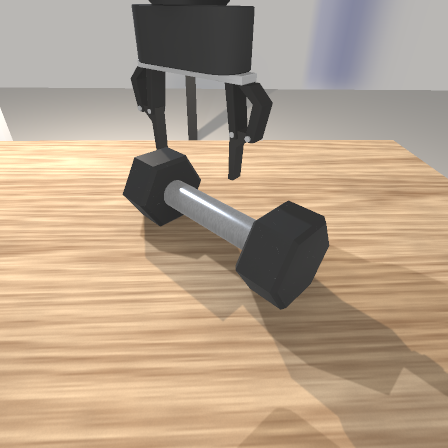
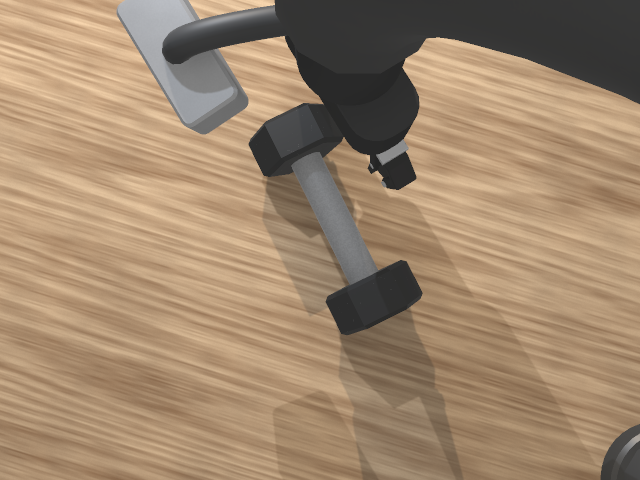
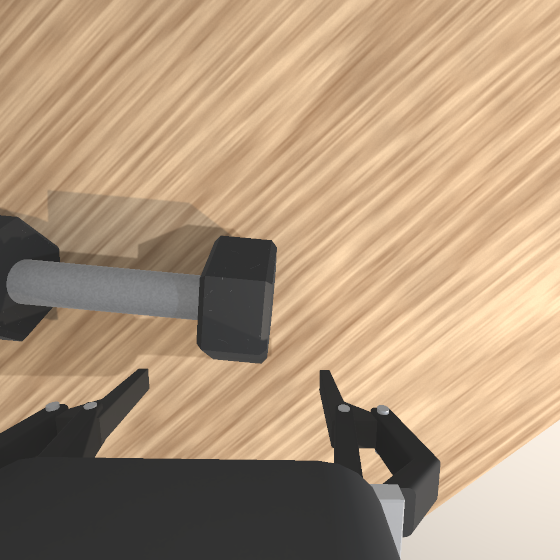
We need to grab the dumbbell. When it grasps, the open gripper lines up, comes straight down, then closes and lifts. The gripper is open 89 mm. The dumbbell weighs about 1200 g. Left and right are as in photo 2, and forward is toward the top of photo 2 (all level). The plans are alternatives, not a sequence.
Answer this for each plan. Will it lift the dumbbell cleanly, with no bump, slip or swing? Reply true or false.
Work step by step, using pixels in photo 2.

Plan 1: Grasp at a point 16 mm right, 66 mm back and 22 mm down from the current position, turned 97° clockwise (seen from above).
Open fingertips: [309, 229] and [414, 180]
Their height above the table: 18 mm
Way in: clear.
The fingers overlap it by 23 mm from their tips.
Width at the pads: 23 mm
Once gripped, the pads press on it head-on.
Weight: about 1200 g
Center of mass: [334, 218], 1 mm horizontally from the middle of where it's gripped
The pads can hold that.
Answer: true

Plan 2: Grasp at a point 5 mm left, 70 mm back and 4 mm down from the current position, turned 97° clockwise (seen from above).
Open fingertips: [281, 233] and [389, 183]
Their height above the table: 37 mm
Way in: clear.
The fingers overlap it by 5 mm from their tips.
They meet a corner or a slope.
That's too steep for friction to hold.
Answer: false

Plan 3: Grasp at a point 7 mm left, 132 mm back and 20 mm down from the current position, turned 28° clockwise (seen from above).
Open fingertips: [328, 232] and [336, 349]
Their height above the table: 20 mm
Way in: a finger hits the dumbbell at [336, 223].
Answer: false

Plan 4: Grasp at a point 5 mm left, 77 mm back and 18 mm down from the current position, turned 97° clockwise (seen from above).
Open fingertips: [282, 243] and [388, 195]
Their height above the table: 23 mm
Way in: clear.
The fingers overlap it by 19 mm from their tips.
Width at the pads: 23 mm
Once gripped, the pads press on it head-on.
Weight: about 1200 g
Center of mass: [334, 218], 1 mm horizontally from the middle of where it's gripped
The pads can hold that.
Answer: true

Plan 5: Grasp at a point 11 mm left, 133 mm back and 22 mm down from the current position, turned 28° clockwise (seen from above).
Open fingertips: [324, 234] and [332, 350]
Their height above the table: 18 mm
Way in: a finger hits the dumbbell at [331, 224].
Answer: false

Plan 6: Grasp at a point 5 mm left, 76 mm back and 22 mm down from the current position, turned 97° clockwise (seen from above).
Open fingertips: [283, 242] and [388, 194]
Their height above the table: 18 mm
Way in: clear.
The fingers overlap it by 23 mm from their tips.
Width at the pads: 23 mm
Once gripped, the pads press on it head-on.
Weight: about 1200 g
Center of mass: [334, 218], 1 mm horizontally from the middle of where it's gripped
The pads can hold that.
Answer: true
